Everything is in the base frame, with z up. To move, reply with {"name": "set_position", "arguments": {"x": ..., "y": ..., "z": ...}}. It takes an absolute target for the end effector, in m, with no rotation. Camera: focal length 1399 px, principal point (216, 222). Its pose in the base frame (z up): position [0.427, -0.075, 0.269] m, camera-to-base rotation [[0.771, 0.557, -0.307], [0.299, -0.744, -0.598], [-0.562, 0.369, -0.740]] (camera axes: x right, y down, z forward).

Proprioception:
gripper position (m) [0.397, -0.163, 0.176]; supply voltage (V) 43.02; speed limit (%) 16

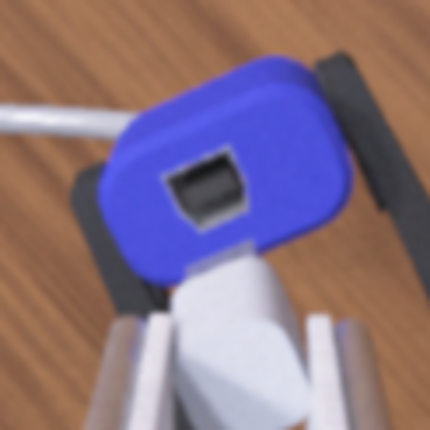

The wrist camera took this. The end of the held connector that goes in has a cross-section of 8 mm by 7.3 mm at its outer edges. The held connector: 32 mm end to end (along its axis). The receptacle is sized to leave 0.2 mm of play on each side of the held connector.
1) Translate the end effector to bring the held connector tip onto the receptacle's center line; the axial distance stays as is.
{"name": "set_position", "arguments": {"x": 0.392, "y": -0.159, "z": 0.177}}
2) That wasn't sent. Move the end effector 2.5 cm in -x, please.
{"name": "set_position", "arguments": {"x": 0.372, "y": -0.163, "z": 0.176}}
